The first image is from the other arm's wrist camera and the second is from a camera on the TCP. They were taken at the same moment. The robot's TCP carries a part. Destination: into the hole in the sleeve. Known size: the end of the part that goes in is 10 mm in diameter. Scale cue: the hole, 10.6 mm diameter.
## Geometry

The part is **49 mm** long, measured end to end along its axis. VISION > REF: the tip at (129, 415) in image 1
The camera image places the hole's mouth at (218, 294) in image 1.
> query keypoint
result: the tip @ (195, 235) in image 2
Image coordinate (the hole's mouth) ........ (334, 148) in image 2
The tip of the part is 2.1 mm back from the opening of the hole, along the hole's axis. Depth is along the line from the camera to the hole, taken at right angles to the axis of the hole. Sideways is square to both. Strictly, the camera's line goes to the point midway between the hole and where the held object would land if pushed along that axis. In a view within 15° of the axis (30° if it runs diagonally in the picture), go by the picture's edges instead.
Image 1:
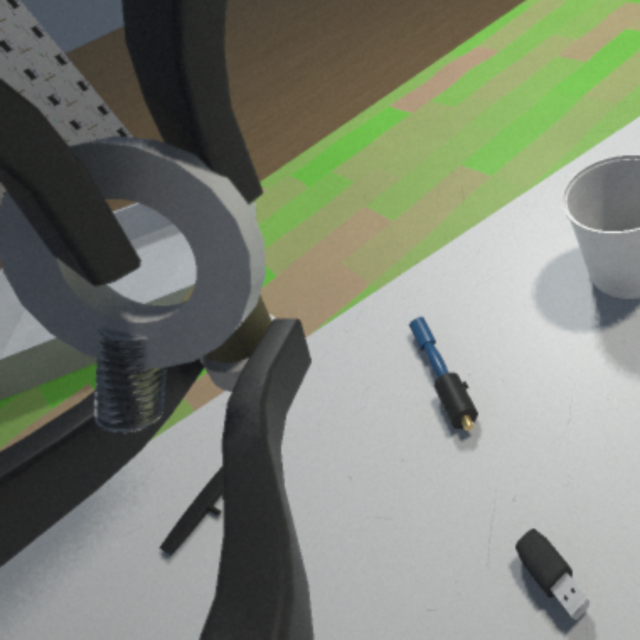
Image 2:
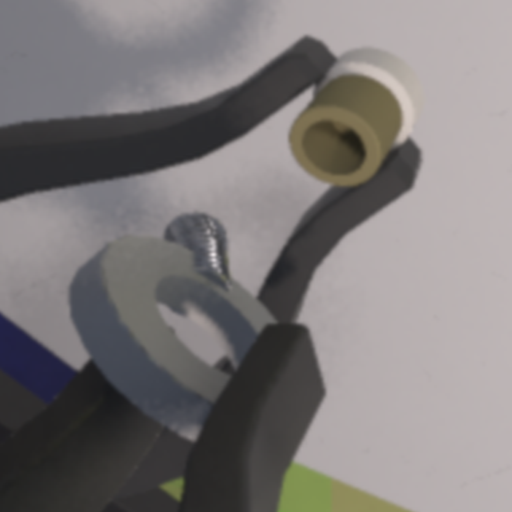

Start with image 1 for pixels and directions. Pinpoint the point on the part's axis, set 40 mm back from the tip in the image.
(142, 200)

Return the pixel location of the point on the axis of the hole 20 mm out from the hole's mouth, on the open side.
(182, 223)

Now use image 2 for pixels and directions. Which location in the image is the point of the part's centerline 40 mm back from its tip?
(200, 379)

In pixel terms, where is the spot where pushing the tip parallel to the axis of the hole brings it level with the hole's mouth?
(200, 228)

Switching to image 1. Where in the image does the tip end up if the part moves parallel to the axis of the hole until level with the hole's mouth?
(135, 422)

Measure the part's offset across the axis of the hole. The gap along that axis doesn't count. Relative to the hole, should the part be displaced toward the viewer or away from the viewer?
Away from the viewer

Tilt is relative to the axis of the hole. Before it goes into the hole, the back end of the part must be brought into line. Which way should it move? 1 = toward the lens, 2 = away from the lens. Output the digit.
1

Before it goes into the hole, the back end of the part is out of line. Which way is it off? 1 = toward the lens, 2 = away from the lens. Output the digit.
2

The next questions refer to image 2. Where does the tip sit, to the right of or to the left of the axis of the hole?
Left

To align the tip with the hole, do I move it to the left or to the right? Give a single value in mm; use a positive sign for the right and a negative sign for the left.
9
